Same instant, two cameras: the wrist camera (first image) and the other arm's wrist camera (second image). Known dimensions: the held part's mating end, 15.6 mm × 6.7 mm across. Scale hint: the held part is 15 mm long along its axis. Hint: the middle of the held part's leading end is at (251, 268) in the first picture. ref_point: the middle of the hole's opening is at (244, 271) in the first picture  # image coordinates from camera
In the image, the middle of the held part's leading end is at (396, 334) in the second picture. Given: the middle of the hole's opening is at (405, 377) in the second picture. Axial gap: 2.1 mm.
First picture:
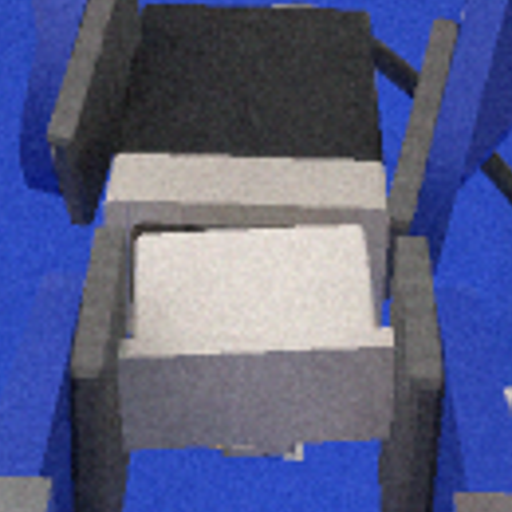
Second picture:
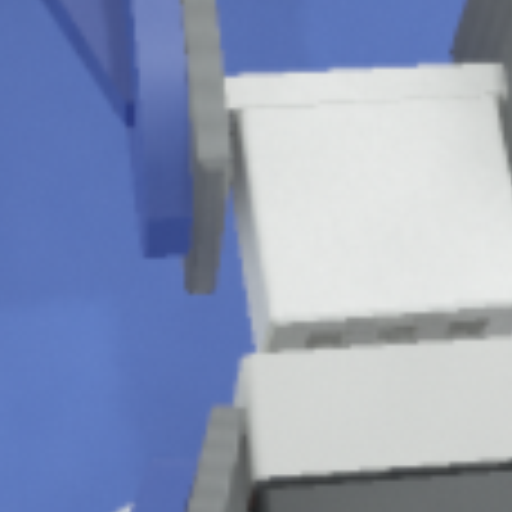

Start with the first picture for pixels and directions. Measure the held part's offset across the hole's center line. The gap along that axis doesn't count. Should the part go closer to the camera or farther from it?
Farther
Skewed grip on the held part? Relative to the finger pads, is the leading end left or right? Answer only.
Left
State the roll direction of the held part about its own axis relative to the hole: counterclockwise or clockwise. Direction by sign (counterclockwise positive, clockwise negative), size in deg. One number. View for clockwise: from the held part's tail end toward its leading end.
4
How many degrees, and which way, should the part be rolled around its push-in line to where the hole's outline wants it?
4° clockwise.
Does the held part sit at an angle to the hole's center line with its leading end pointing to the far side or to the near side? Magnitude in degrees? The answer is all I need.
2° to the near side
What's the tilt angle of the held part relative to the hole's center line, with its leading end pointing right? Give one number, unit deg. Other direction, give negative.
-3
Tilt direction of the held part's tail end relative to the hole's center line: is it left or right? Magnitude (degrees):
3° right
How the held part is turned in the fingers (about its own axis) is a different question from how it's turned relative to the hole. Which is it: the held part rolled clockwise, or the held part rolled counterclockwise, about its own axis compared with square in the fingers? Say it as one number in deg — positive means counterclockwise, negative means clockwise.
4
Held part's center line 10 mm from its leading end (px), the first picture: (255, 351)
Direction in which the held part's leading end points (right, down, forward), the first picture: [-0.02, -0.54, 0.84]
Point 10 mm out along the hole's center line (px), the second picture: (385, 218)
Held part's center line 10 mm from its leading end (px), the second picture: (368, 178)
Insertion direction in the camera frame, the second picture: [0.12, 0.96, -0.26]
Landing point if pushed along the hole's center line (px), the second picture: (400, 368)
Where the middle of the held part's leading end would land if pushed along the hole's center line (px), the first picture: (252, 253)
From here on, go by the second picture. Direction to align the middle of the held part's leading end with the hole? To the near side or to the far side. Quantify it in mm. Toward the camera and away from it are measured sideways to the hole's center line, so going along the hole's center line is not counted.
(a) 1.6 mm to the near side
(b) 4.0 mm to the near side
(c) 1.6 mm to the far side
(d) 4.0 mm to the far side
c
